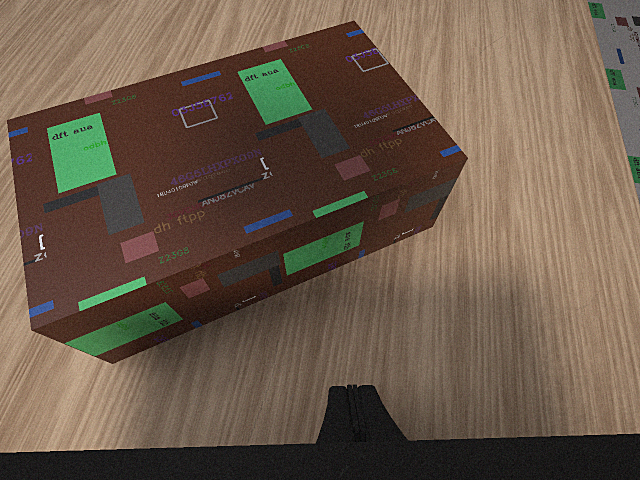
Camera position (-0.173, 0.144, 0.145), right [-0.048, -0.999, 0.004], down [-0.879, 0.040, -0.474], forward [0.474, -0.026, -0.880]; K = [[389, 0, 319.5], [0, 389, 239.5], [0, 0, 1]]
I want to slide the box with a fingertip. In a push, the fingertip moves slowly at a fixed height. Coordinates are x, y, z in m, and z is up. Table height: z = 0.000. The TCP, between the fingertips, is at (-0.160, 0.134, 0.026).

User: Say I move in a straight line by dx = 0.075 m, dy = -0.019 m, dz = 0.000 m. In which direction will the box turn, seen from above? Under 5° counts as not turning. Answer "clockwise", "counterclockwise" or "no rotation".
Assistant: counterclockwise
